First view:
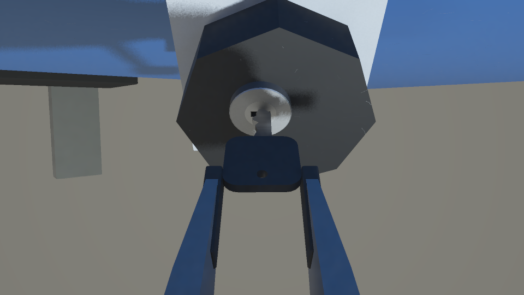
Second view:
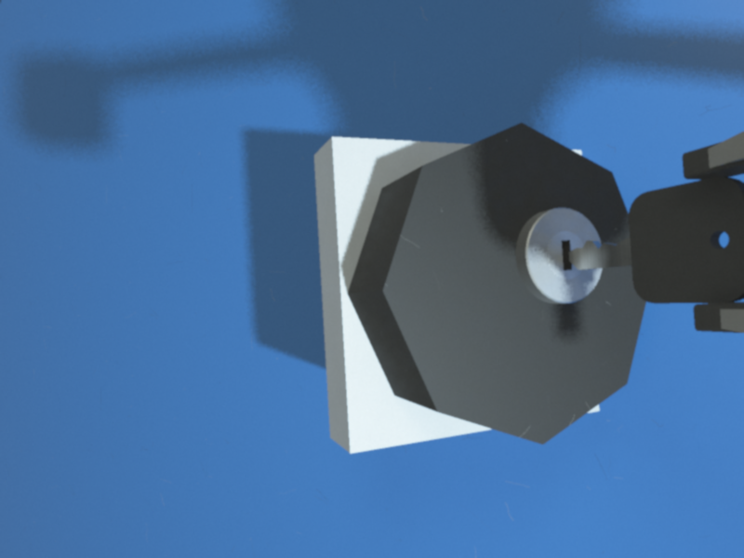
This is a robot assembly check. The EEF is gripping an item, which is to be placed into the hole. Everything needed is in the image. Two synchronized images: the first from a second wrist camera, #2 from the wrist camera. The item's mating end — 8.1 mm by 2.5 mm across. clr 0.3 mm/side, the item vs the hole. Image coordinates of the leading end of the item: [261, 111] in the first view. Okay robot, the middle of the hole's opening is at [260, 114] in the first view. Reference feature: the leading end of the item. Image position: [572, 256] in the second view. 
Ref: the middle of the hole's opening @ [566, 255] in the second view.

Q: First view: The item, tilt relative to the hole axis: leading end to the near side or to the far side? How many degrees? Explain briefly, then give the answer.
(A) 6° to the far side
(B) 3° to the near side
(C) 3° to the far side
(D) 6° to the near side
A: If it were straight, the item would be seen about 39° from end-on
It's seen about 33° from end-on
Its tail end leans 39 - 33 = 6° to the near side, so its leading end points to the far side
Answer: A

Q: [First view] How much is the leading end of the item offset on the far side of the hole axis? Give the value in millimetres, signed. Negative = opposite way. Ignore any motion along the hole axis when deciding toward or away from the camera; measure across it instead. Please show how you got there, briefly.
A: The first view: leading end at [261, 111], hole at [260, 114]
The second view: leading end at [572, 256], hole at [566, 255]
Let g be the gap along the axis, d the offset away from the first view's camera, and s the offset to the right in the first view
s ≈ 0.4 mm
In the first view it looks -1.1 mm out along the axis: 0.64 g + 0.77 d = -1.1
In the second view it looks 1.5 mm out along the axis: 0.66 g - 0.75 d - 0.06 s = 1.5
Solving: g = 0.4 mm, d = -1.7 mm
Answer: -1.7
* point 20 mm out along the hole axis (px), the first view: [260, 145]
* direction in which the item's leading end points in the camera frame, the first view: [-0.01, -0.62, 0.79]
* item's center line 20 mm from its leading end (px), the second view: [632, 249]
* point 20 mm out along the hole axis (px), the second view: [620, 248]
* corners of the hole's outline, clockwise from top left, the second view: [561, 240], [569, 240], [572, 270], [563, 270]
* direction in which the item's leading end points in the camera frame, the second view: [-0.47, 0.04, 0.88]
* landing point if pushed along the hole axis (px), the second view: [571, 256]
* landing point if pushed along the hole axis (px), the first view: [261, 111]

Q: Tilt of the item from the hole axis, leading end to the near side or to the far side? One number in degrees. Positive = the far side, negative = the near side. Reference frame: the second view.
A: -6

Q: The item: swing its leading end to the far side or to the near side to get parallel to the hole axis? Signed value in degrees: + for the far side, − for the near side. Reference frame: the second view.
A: 6
